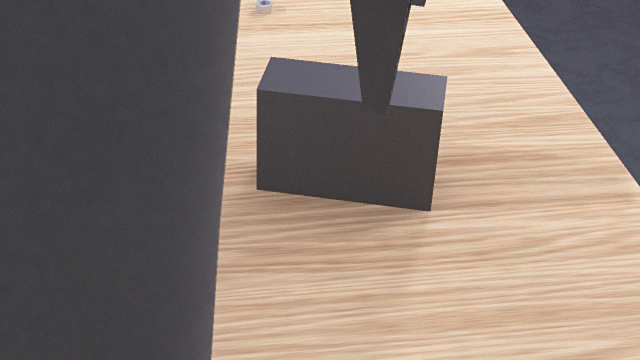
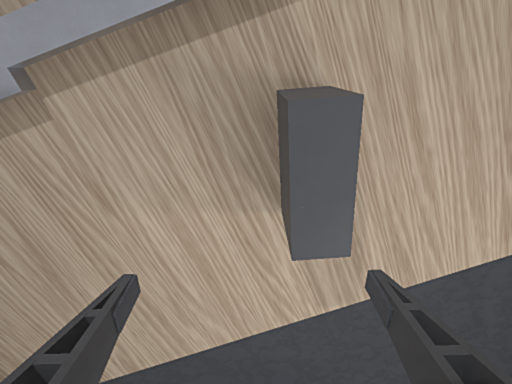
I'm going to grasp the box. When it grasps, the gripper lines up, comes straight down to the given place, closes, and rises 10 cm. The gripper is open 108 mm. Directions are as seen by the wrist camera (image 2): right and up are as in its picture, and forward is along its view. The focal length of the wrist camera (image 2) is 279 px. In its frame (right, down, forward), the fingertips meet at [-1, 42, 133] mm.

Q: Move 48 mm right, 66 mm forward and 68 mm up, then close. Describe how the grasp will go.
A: It's held firmly, and lifts cleanly.
